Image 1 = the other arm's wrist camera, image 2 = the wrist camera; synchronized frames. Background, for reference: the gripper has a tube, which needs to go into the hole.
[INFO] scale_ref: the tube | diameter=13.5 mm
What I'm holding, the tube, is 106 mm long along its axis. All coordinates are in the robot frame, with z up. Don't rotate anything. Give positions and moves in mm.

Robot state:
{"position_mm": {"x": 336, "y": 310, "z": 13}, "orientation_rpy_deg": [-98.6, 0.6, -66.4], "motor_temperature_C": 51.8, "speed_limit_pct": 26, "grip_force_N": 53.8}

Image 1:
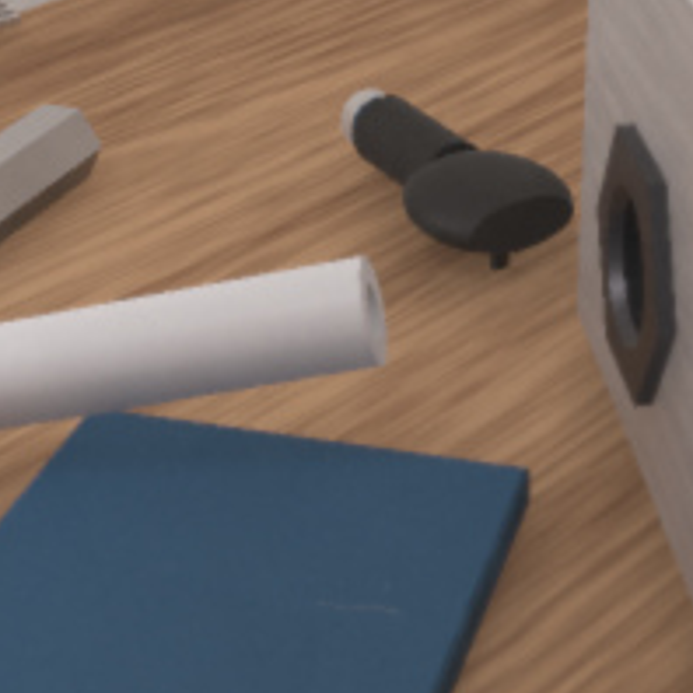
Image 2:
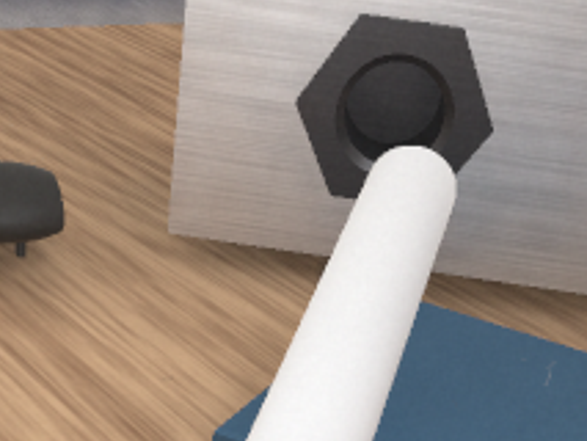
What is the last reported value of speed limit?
26%
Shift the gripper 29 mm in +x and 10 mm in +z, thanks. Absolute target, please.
{"x": 365, "y": 310, "z": 23}
